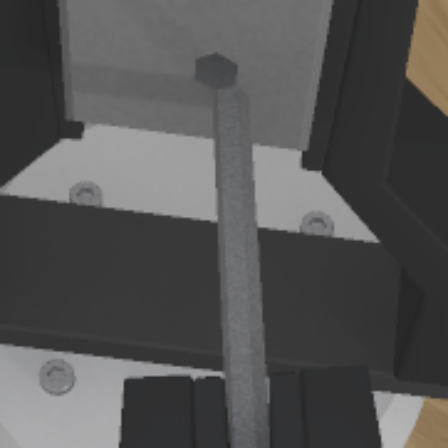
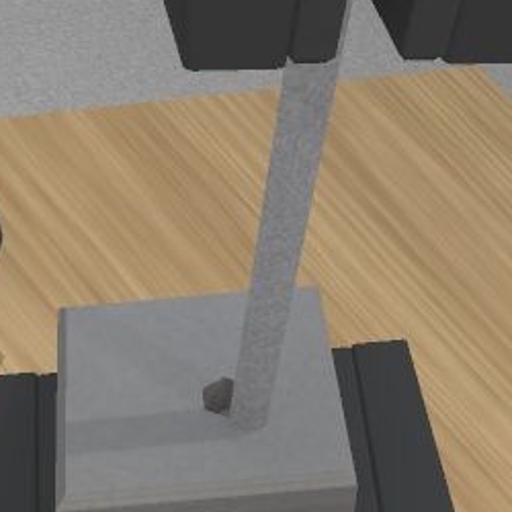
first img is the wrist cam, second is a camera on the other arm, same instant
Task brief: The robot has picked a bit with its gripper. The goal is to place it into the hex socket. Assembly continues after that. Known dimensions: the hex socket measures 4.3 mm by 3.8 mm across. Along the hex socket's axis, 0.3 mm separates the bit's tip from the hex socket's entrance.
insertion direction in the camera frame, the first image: [0.09, -0.90, 0.43]
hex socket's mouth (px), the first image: [215, 71]
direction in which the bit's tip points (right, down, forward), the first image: [-0.05, -0.90, 0.43]
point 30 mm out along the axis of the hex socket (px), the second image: [208, 56]
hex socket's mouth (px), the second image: [226, 397]
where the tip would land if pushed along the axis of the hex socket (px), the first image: [230, 95]
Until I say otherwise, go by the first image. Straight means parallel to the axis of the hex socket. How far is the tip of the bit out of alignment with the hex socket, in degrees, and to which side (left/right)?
8 degrees, left
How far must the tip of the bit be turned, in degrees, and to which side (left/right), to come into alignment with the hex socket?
8 degrees, right
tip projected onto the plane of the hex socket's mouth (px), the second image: [248, 420]
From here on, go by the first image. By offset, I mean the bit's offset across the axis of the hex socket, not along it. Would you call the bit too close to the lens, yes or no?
No
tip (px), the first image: [230, 98]
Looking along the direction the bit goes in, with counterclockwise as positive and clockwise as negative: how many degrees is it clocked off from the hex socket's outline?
-13°
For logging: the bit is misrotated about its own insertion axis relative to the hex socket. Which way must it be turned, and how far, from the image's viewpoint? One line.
counterclockwise 13 degrees
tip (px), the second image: [248, 417]
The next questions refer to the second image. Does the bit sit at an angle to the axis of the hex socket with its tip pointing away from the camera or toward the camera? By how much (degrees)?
toward, 1 degree
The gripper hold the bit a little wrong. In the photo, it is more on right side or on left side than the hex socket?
Right side
